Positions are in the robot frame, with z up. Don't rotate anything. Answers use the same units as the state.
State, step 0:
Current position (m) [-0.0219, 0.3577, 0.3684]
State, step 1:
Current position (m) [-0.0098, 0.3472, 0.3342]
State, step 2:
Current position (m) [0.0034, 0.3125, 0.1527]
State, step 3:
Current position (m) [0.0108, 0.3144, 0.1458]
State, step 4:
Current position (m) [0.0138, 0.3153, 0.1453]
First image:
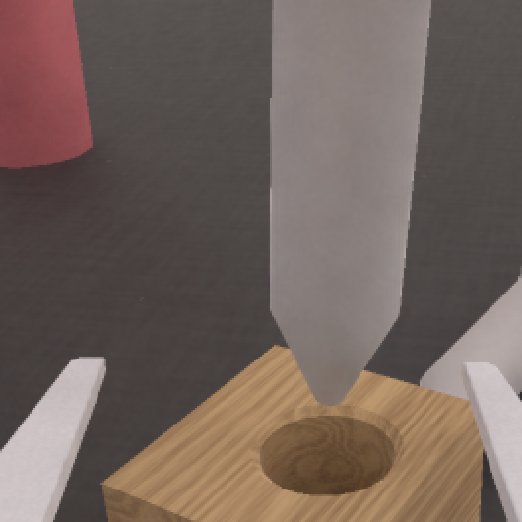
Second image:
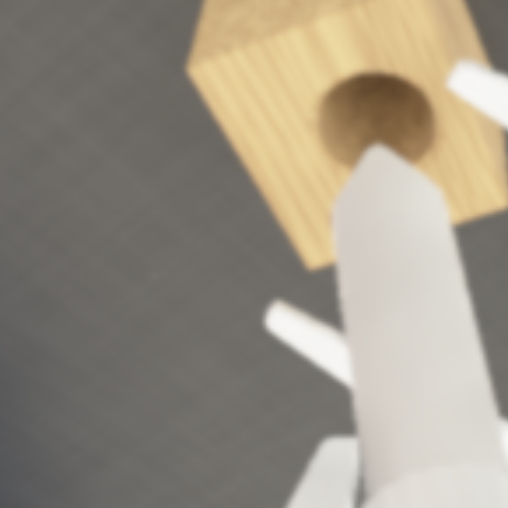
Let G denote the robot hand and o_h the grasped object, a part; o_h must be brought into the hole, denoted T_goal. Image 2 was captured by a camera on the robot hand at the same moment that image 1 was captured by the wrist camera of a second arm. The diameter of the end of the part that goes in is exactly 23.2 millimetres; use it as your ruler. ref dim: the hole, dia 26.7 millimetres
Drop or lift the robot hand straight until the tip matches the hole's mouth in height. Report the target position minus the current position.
[0.0000, 0.0000, -0.0117]

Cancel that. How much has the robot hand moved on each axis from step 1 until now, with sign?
[0.0236, -0.0319, -0.1889]

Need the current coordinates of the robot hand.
[0.0138, 0.3153, 0.1453]
